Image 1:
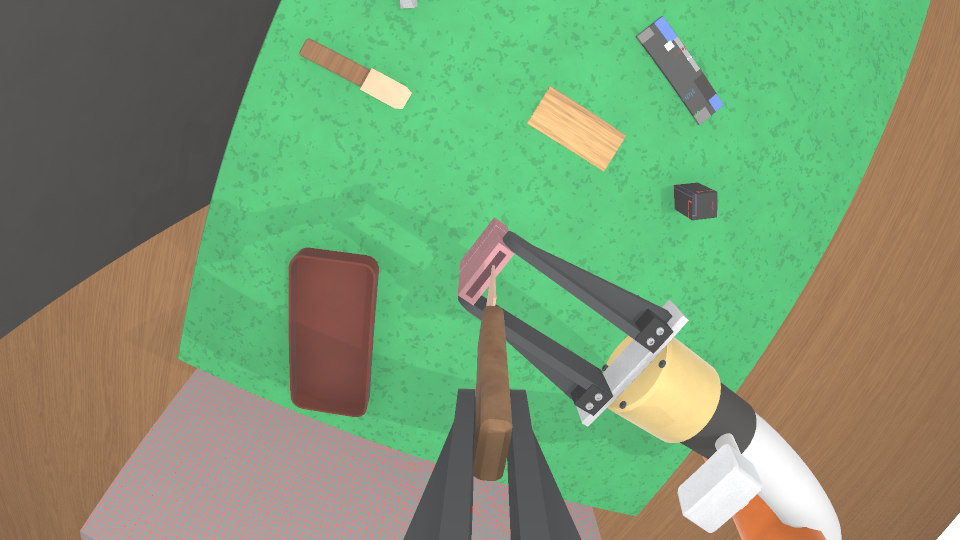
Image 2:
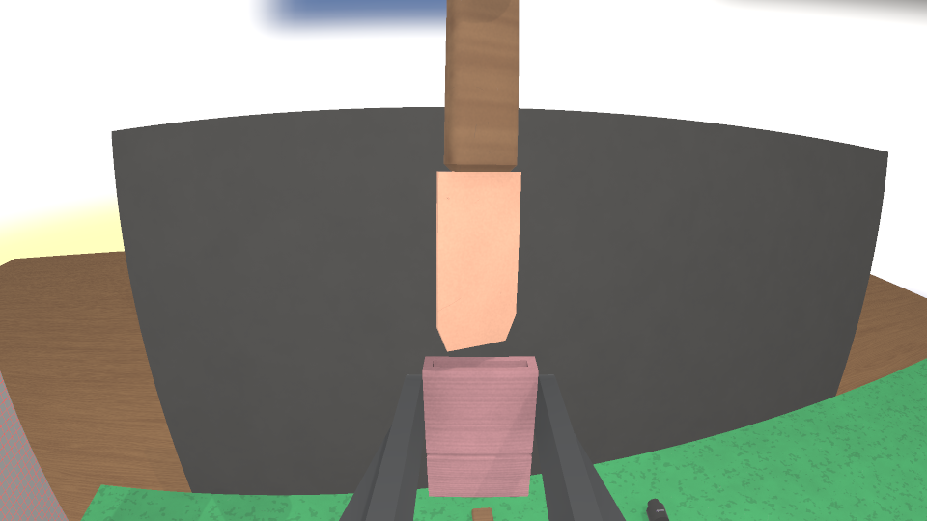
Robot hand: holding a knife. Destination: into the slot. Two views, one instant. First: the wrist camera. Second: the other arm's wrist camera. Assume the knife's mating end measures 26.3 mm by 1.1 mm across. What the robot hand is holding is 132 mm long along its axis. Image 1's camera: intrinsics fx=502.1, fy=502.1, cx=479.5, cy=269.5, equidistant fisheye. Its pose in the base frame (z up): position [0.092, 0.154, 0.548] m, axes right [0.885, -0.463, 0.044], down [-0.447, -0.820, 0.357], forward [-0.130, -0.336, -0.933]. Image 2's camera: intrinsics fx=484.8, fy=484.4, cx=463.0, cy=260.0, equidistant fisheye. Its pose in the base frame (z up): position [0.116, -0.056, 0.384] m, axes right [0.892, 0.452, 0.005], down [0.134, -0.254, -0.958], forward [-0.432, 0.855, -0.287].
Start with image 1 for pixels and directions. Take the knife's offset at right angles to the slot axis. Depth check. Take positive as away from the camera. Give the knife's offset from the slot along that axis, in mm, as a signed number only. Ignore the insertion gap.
+2.8

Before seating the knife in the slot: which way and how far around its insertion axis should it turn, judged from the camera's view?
clockwise 29°

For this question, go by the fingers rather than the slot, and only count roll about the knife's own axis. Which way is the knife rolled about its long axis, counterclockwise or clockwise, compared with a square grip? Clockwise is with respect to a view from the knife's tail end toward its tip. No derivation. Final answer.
clockwise

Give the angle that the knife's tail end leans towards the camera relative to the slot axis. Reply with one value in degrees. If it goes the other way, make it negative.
3

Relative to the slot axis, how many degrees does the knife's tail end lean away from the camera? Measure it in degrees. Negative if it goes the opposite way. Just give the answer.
-3

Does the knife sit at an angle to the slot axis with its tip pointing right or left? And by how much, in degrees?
1 degree right

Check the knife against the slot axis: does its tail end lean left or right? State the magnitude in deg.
1 degree left
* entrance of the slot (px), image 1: (485, 274)
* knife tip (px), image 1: (489, 285)
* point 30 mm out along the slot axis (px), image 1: (487, 298)
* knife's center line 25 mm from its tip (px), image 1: (490, 304)
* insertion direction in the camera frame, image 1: [-0.02, -0.35, 0.94]
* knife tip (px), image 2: (476, 345)
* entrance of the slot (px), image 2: (480, 363)
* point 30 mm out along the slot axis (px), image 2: (481, 271)
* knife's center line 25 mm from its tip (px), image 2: (479, 264)
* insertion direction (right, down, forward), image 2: [0.00, 0.97, 0.26]
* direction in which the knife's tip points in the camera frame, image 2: [-0.02, 0.98, 0.21]
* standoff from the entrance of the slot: 7.7 mm
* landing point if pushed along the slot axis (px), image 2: (476, 368)
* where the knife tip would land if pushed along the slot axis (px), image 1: (489, 279)
